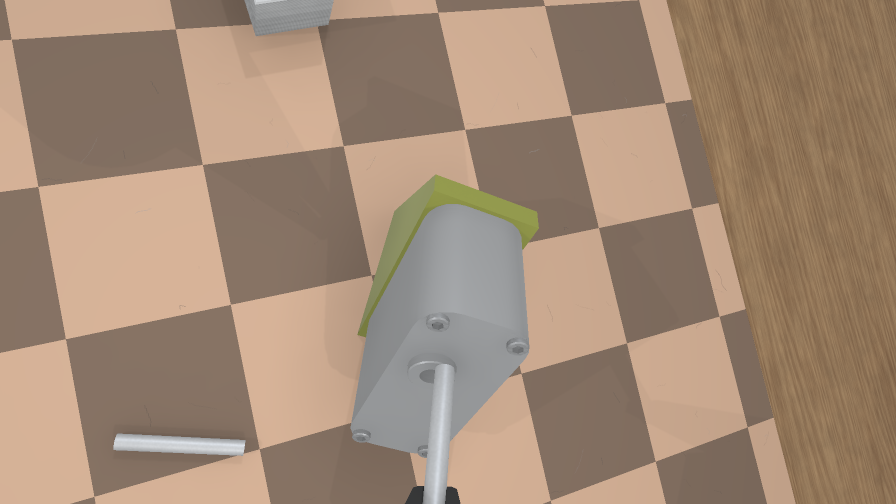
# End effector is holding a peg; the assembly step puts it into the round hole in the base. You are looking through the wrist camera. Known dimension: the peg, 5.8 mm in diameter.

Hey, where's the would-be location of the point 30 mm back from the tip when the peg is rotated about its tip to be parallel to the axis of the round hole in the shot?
(440, 465)
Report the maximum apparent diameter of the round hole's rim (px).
24 px
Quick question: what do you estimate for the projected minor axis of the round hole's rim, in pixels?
14 px
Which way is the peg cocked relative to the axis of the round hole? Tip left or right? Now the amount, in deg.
right, 1 degree
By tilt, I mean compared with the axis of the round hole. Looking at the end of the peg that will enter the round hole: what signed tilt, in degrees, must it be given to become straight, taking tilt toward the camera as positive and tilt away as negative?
-2°
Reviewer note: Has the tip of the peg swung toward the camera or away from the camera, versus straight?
The tip has swung 2° toward the camera.
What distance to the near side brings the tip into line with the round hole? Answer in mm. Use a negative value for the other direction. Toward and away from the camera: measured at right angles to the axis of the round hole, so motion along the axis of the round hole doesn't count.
-6
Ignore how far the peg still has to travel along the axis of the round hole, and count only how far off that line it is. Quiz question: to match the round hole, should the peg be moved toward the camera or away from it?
Away from it
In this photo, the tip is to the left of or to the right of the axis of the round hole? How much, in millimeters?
right, 4 mm
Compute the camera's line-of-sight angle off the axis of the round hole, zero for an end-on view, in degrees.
56 degrees
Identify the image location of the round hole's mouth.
(431, 376)
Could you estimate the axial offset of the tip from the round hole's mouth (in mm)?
1 mm
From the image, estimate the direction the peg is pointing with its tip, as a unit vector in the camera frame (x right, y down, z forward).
[0.07, -0.72, 0.69]
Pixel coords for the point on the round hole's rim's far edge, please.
(431, 383)
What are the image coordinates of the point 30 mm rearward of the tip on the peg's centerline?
(437, 467)
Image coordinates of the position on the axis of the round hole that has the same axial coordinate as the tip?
(431, 379)
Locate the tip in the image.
(444, 369)
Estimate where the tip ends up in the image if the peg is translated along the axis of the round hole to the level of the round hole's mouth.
(445, 366)
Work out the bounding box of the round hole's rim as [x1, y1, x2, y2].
[419, 369, 443, 383]
